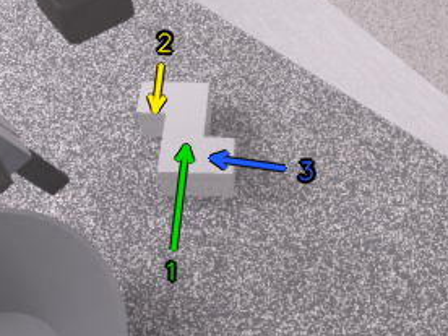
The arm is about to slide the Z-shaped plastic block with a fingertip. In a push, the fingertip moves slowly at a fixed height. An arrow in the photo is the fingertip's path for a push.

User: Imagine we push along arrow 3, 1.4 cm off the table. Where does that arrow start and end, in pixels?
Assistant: From (283, 168) to (212, 158)

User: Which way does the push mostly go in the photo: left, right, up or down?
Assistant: left

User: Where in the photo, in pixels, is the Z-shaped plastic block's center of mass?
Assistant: (186, 137)

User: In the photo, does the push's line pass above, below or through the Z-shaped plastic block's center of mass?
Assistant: Below it

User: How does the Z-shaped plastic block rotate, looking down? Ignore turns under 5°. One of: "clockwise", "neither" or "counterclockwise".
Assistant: clockwise
